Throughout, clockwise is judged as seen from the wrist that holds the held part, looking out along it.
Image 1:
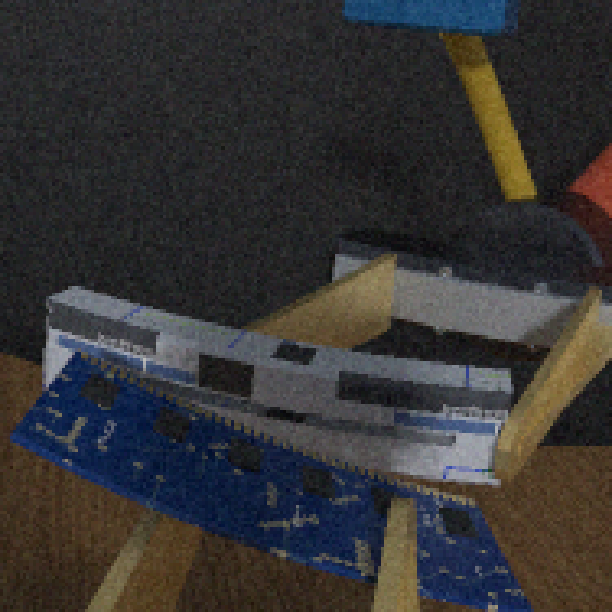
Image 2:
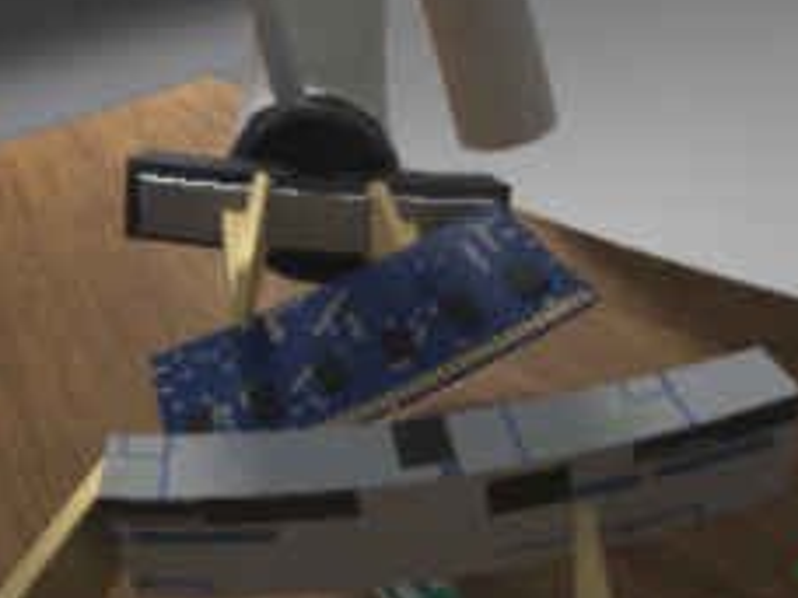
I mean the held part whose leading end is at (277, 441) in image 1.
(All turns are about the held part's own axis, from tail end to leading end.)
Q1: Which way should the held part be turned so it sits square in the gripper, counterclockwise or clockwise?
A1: counterclockwise
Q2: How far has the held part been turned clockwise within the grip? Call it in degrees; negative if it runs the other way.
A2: 25
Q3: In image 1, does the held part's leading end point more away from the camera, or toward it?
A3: away
